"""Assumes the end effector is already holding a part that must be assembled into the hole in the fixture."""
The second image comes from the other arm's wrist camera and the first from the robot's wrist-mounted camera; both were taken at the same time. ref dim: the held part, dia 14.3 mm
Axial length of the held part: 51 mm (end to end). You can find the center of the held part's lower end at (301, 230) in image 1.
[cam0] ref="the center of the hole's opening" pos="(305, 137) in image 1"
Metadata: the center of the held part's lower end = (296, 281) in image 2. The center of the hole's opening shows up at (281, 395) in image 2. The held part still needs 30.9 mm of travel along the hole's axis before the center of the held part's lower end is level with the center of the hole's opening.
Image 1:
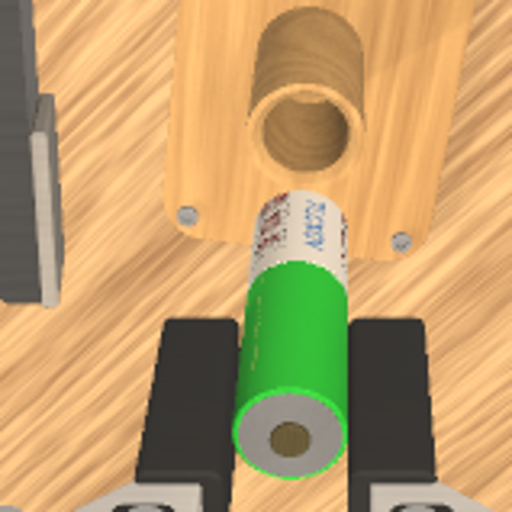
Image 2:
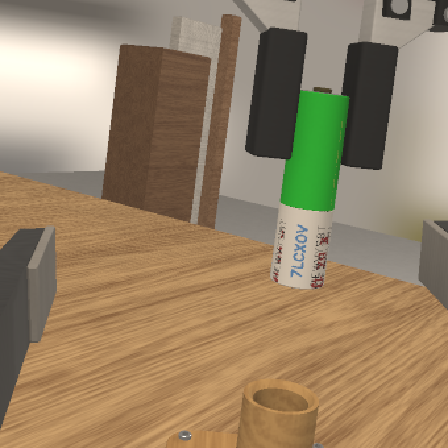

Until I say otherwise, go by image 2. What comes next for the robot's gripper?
It's lined up and straight, so push it straight in.

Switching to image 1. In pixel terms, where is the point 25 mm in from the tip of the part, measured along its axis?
(296, 322)

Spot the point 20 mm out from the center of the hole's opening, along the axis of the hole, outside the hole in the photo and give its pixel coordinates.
(302, 195)

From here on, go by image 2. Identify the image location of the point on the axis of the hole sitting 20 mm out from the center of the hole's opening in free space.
(291, 322)

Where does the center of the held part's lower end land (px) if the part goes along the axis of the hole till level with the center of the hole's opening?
(280, 395)

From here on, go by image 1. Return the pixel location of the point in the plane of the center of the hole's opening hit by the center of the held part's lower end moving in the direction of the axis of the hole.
(306, 137)
